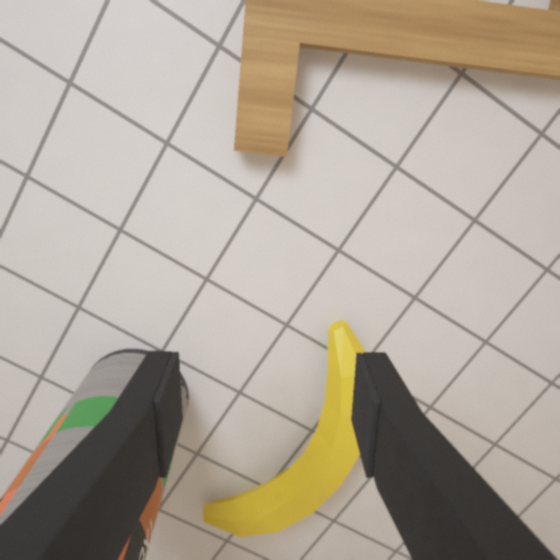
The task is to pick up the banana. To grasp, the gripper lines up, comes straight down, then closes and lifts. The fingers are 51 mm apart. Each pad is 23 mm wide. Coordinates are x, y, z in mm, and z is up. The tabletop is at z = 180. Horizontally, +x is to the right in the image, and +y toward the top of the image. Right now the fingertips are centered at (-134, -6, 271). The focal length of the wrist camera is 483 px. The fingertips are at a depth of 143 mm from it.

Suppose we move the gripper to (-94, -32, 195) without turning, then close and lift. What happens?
It slips out of the fingers as they lift.
